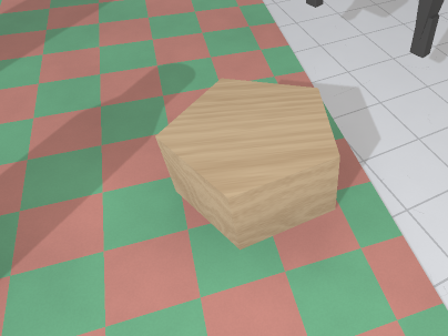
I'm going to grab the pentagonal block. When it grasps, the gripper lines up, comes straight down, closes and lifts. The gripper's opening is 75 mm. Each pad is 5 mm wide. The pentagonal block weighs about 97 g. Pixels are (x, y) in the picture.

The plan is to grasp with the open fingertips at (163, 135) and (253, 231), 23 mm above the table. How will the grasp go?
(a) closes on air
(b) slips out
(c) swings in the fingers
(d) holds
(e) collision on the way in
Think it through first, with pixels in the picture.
Way in: clear.
The fingers overlap it by 14 mm from their tips.
Width at the pads: 55 mm
Once gripped, the pads press on it about 20° from head-on.
Weight: about 97 g
Center of mass: (257, 155), 29 mm horizontally from the middle of where it's gripped
The pads can hold that.
Answer: d
